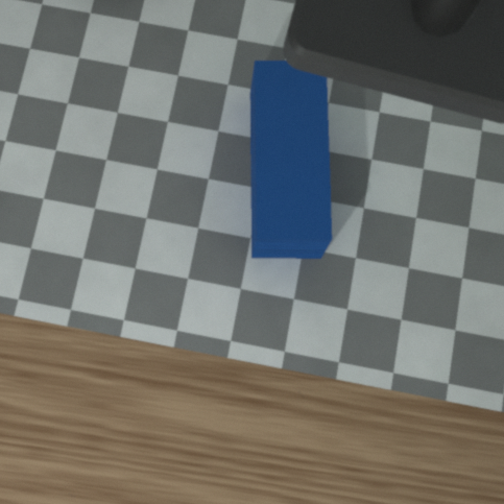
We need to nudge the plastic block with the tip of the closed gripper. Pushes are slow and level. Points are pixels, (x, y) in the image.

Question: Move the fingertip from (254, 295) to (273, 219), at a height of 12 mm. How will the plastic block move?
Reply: It slides along with almost no turn.

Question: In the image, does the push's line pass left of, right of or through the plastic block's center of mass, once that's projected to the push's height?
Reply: Through it

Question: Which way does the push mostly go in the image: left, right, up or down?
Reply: up
